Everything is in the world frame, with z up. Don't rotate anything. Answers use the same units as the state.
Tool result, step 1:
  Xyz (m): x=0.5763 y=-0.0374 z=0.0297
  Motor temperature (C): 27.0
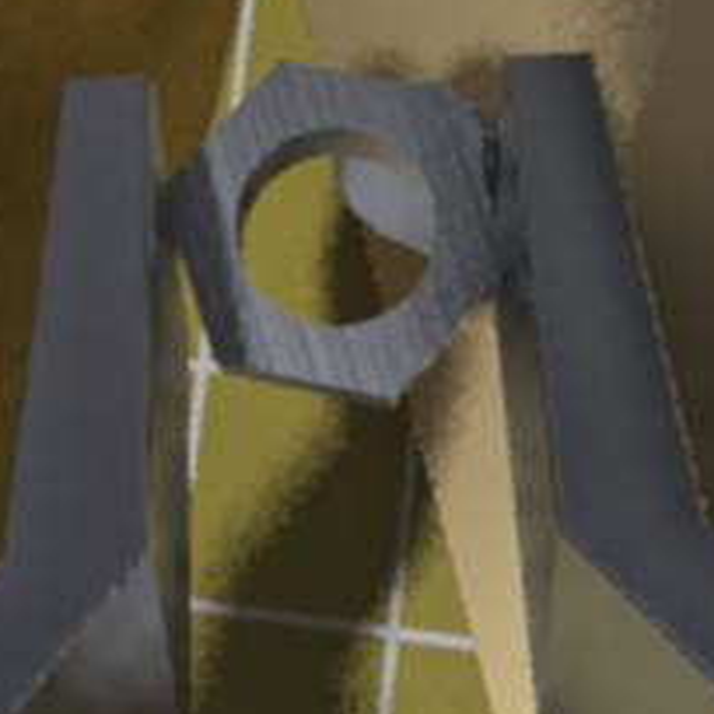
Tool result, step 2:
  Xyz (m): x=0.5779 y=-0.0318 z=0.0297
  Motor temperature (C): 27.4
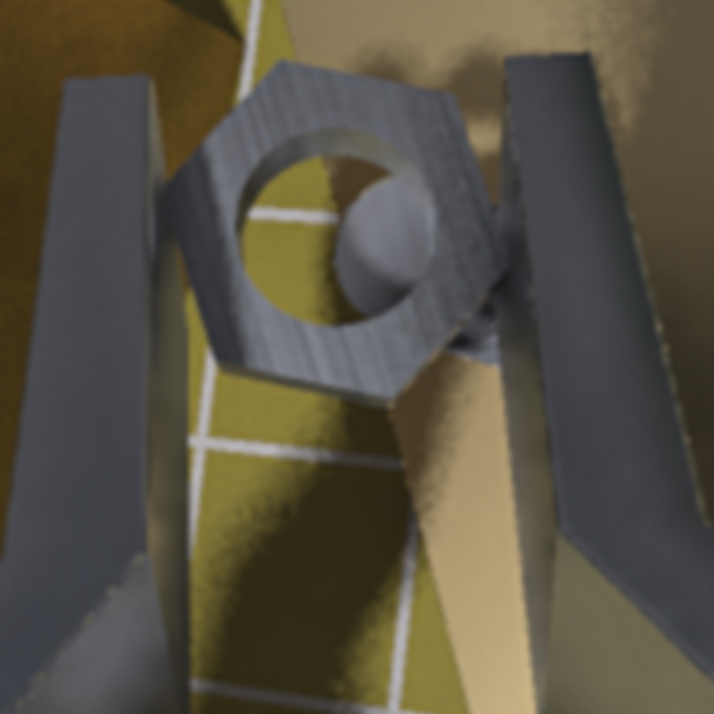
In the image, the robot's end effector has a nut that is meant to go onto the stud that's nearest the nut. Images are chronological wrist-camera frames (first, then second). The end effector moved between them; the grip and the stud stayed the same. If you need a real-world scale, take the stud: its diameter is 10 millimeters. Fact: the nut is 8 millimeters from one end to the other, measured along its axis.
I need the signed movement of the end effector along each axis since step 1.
x=0.0016 y=0.0056 z=0.0000

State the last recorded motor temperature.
27.4 C

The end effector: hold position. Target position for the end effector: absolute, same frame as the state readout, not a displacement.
x=0.5779 y=-0.0318 z=0.0297
